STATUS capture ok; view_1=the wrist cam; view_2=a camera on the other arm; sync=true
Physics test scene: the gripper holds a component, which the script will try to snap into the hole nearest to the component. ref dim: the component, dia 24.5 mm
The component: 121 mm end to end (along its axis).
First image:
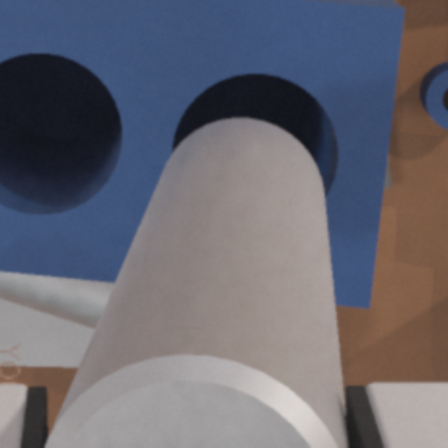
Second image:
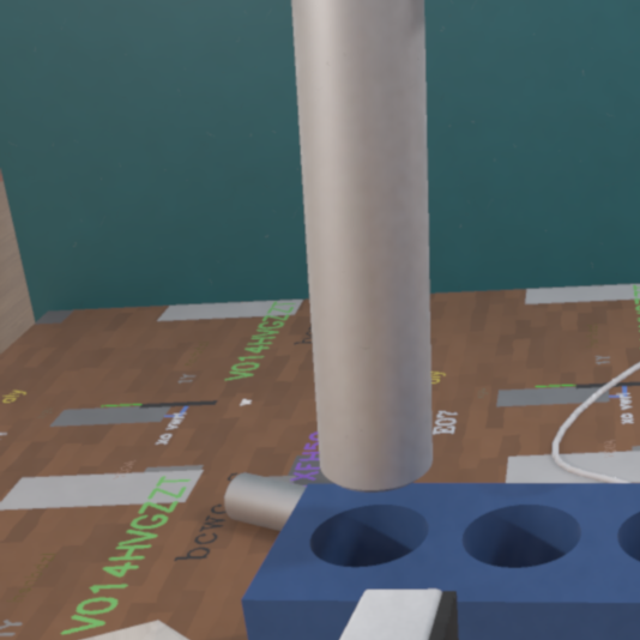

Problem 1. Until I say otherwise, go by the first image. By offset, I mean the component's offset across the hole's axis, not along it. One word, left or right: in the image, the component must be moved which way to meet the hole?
right

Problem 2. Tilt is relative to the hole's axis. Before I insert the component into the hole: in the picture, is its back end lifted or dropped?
Lifted

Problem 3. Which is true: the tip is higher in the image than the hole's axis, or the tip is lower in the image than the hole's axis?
Lower

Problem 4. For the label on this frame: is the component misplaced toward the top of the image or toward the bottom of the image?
Bottom

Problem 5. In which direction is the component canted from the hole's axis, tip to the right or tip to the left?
Right

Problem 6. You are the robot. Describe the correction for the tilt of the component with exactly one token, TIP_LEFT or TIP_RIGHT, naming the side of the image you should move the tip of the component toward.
TIP_LEFT

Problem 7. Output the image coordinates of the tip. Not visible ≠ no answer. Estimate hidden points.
(241, 197)

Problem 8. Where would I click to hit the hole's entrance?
(254, 155)

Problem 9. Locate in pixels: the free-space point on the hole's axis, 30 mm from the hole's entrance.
(266, 201)

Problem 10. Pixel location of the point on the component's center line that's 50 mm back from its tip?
(228, 281)

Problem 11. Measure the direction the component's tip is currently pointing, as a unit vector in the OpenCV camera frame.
[0.13, -0.09, 0.99]

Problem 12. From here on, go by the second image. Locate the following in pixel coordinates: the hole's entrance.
(369, 534)

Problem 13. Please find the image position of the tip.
(376, 466)

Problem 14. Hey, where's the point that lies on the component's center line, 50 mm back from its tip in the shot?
(368, 255)

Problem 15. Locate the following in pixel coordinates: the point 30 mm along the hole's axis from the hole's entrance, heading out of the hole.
(354, 413)

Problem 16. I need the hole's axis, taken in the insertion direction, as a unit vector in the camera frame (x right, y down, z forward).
[0.05, 0.93, 0.36]

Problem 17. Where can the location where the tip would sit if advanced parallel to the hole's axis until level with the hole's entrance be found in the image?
(384, 526)

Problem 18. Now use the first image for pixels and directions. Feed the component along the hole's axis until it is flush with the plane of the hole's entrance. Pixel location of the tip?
(236, 174)
